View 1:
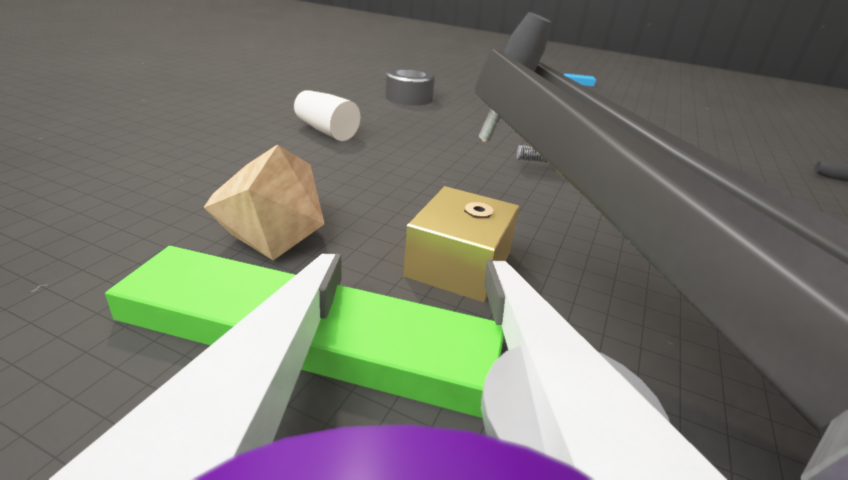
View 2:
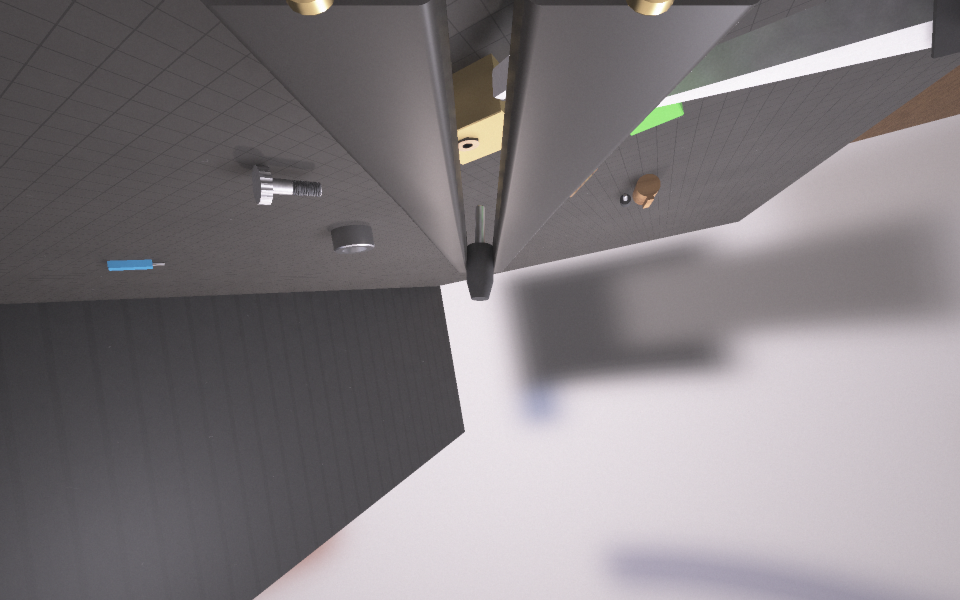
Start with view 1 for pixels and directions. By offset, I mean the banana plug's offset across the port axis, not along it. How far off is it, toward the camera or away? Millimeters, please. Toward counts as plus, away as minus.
-0.8 mm
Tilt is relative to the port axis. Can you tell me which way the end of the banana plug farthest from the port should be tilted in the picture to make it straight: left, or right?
Left
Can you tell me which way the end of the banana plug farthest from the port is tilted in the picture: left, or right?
Right
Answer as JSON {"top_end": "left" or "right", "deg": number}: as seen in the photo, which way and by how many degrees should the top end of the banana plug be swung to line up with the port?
{"top_end": "left", "deg": 15}
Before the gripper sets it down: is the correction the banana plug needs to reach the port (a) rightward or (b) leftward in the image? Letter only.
a
